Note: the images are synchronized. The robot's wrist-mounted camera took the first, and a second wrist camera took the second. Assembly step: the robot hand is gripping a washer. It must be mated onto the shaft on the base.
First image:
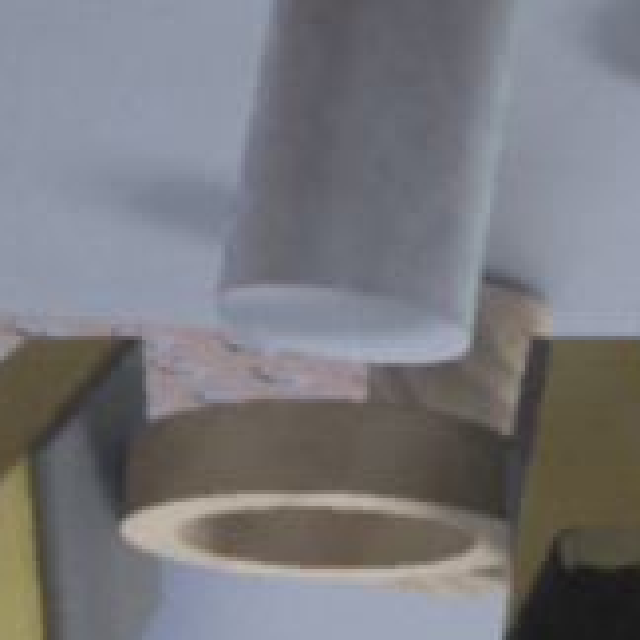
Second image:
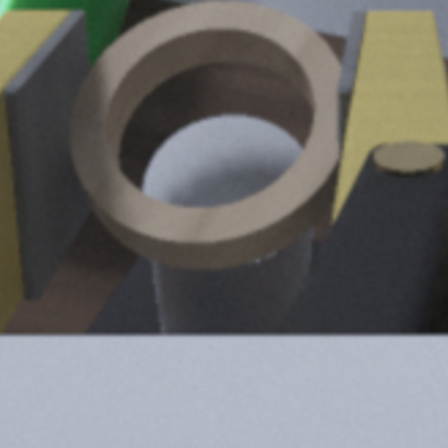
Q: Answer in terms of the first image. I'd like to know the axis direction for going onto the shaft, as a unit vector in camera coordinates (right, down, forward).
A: [0.10, -0.94, 0.33]
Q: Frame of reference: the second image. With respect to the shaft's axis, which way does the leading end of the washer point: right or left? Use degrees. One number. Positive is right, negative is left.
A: 6
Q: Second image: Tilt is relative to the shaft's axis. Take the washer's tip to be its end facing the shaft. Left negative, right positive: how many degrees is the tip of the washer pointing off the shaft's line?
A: 6°
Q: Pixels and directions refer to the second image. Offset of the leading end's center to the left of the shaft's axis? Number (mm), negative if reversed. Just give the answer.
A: 1
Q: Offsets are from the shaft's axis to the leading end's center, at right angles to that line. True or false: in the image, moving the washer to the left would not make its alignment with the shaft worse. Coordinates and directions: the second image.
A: False
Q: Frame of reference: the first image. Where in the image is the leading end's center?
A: (333, 452)
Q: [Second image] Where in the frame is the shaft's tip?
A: (229, 188)
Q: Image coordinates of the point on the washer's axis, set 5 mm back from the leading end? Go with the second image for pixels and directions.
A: (212, 117)
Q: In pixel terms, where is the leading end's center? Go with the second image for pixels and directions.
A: (219, 145)
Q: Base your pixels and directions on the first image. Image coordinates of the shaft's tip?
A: (342, 327)
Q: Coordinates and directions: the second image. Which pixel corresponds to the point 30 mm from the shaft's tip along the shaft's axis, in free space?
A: (223, 6)
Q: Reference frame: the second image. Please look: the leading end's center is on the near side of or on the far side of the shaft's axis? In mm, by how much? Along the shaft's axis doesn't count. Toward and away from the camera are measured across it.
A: 0 mm
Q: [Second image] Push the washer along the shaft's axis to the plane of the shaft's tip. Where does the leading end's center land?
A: (221, 189)
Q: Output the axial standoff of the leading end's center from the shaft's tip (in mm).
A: 9 mm
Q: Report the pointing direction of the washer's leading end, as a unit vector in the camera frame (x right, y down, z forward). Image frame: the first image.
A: [0.00, -0.93, 0.36]
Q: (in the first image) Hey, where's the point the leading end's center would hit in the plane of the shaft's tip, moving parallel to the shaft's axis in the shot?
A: (354, 327)
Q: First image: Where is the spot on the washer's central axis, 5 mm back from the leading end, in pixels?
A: (328, 528)
